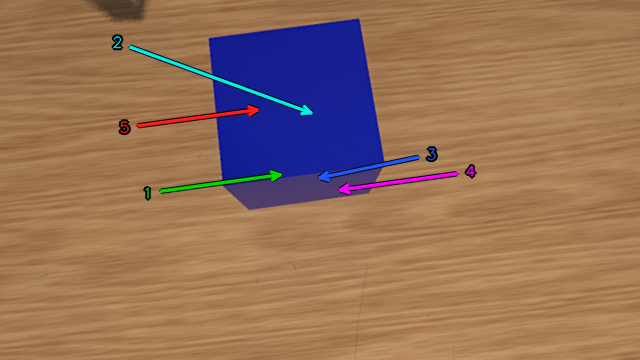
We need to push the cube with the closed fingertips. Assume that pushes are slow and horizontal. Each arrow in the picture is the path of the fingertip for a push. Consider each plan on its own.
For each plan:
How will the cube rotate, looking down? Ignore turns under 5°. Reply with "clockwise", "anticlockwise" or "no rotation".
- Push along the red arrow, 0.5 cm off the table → clockwise
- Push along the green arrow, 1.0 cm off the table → anticlockwise
